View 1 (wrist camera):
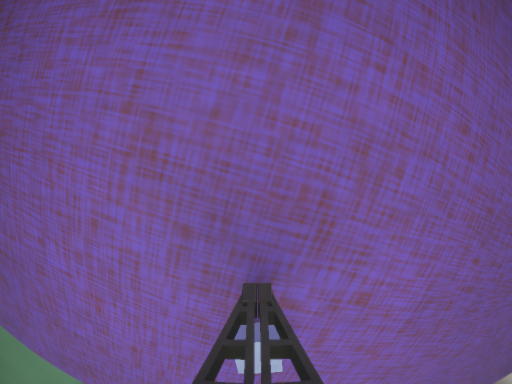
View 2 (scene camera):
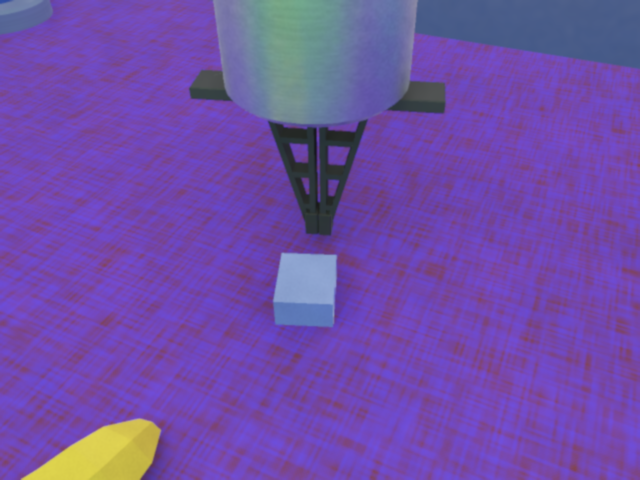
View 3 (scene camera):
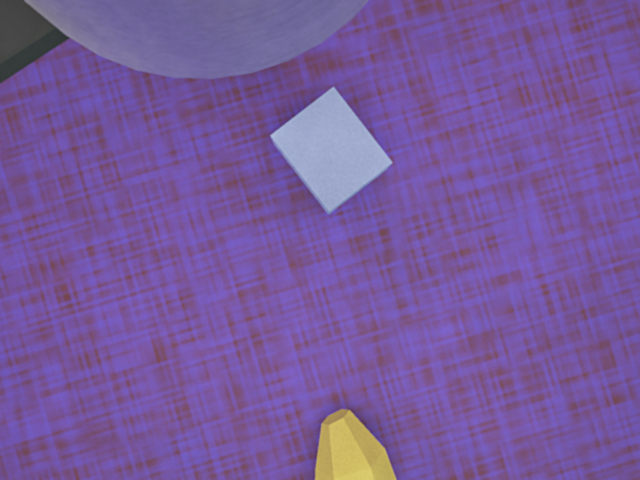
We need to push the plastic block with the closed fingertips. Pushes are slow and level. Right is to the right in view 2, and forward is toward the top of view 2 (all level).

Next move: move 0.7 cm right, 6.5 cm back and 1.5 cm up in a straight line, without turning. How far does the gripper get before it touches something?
About 2.5 cm
